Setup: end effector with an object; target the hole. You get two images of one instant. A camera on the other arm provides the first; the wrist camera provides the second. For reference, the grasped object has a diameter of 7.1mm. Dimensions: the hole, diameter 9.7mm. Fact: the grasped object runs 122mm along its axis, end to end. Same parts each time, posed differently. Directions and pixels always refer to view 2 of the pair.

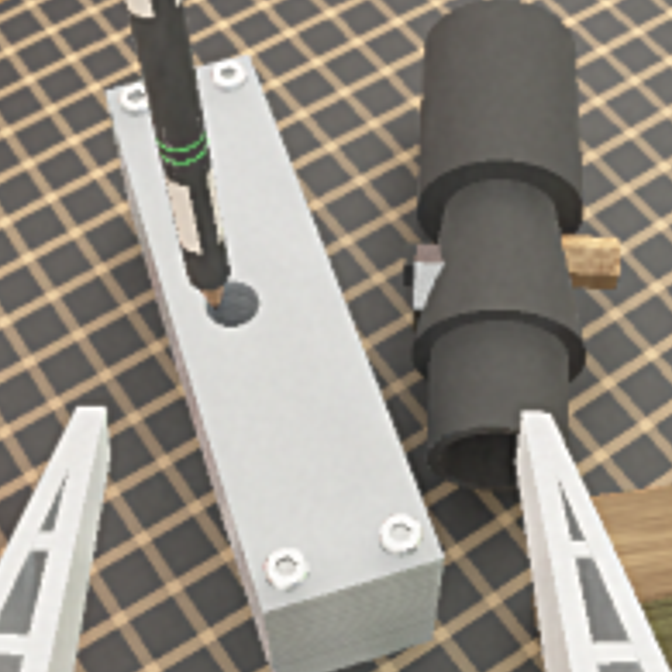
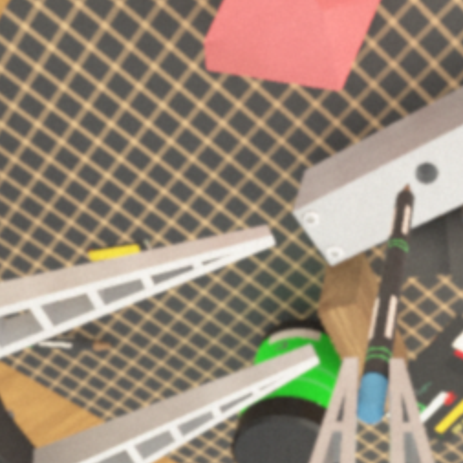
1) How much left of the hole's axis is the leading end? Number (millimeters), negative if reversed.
7.3
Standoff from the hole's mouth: 9.5 mm

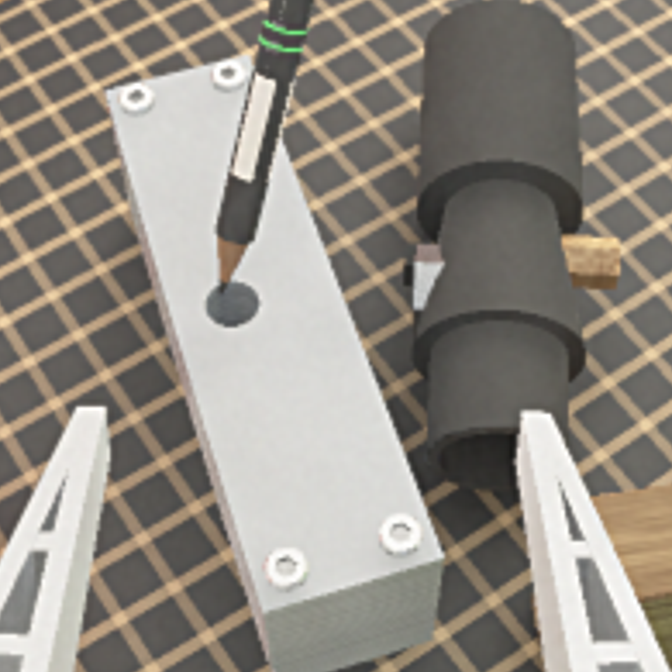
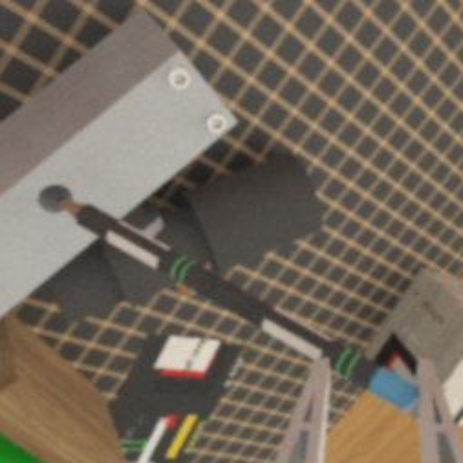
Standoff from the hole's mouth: 2.8 mm

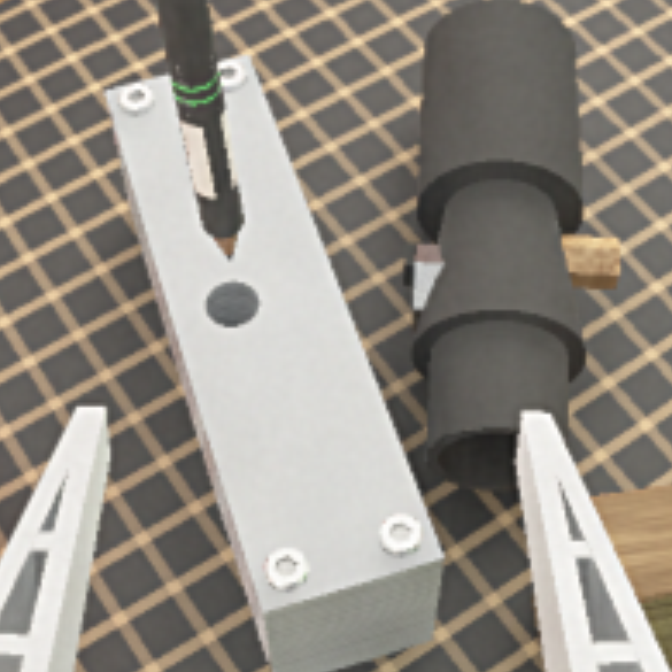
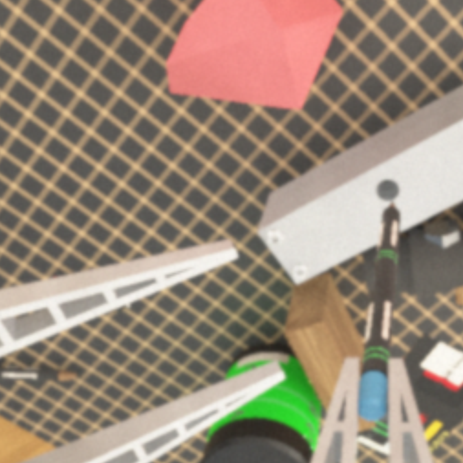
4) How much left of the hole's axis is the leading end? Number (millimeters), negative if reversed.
-1.9
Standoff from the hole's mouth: 11.1 mm

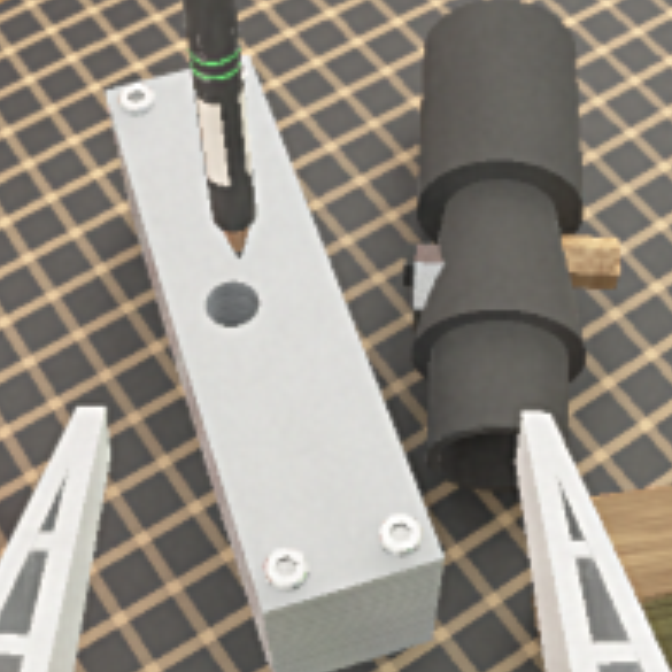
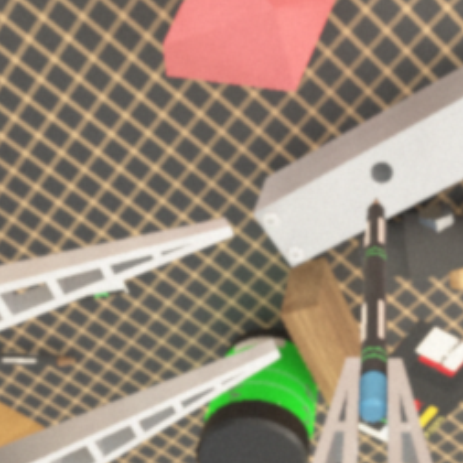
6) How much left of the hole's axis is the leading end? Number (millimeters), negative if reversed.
2.1
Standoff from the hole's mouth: 18.2 mm

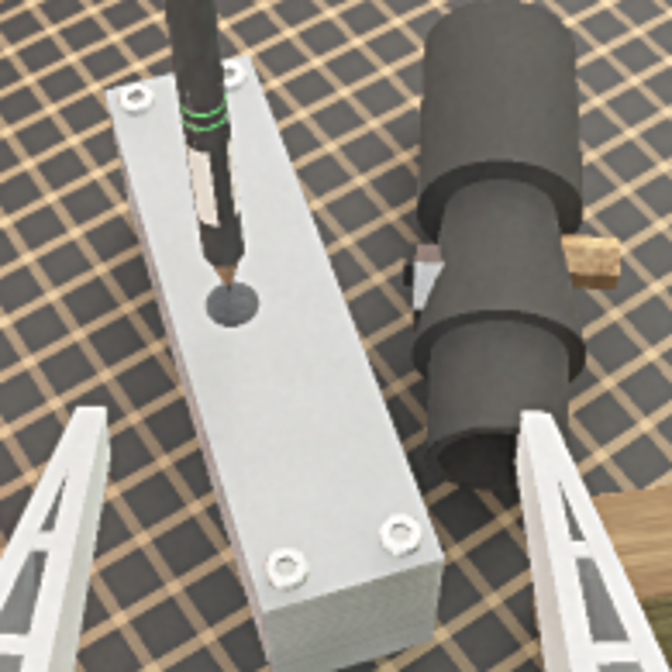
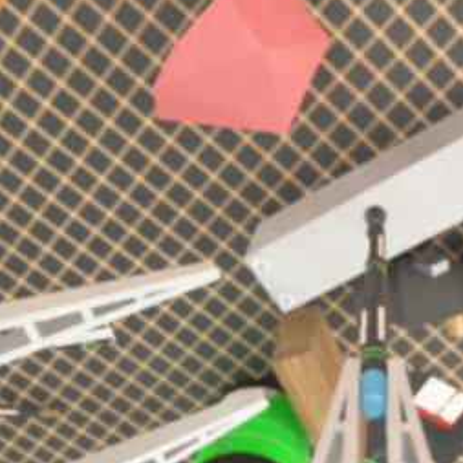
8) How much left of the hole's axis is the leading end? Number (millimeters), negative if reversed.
-0.3
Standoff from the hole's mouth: 4.0 mm
